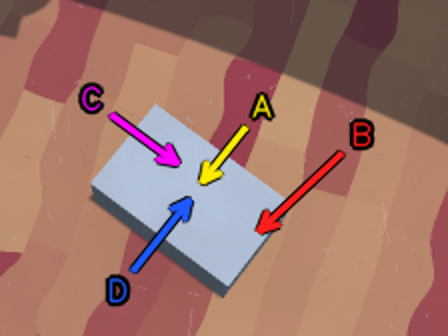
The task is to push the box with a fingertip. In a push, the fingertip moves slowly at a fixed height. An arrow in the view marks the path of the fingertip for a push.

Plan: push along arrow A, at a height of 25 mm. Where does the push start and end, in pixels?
From (245, 128) to (203, 181)

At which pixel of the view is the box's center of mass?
(189, 202)

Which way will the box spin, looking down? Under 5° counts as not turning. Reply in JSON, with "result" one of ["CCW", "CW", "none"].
{"result": "none"}
